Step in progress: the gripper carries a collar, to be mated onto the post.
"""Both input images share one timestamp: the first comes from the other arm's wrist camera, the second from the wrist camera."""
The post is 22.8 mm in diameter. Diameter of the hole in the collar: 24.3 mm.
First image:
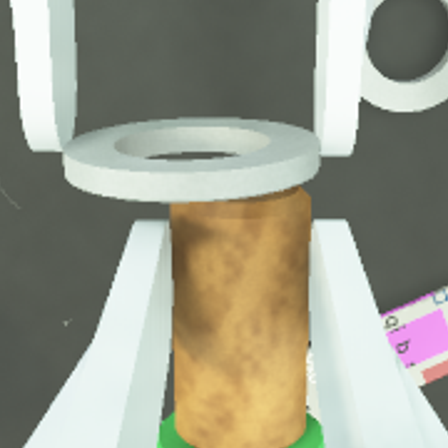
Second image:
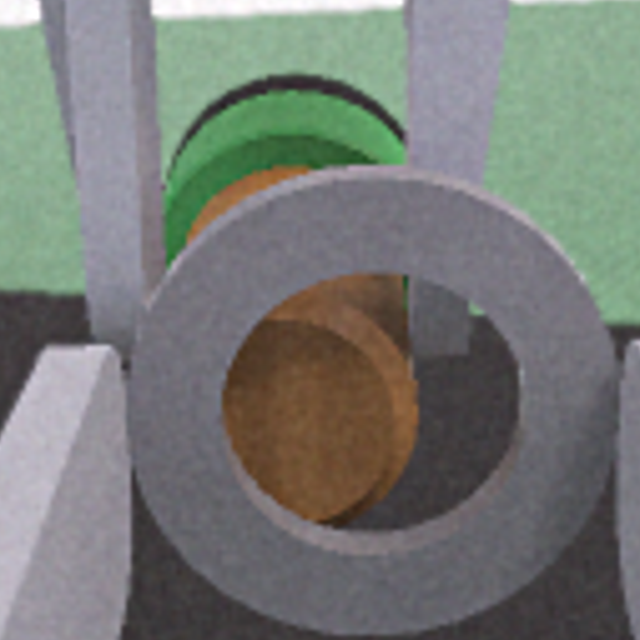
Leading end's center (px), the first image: [192, 168]
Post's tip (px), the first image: [240, 186]
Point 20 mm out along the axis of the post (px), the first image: [240, 60]
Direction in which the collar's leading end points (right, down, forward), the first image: [0.02, 0.95, 0.32]
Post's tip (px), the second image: [282, 425]
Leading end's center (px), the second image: [371, 398]
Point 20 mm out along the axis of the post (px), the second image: [276, 524]
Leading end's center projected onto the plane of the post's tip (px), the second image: [370, 381]
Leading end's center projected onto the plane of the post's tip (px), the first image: [193, 193]

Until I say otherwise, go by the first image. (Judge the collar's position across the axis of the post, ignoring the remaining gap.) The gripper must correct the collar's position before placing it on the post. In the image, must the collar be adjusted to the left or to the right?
To the right

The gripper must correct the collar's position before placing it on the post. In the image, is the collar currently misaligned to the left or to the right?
To the left

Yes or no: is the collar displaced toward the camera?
Yes

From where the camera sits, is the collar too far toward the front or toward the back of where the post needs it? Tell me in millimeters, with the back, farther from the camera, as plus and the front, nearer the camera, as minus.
-4 mm
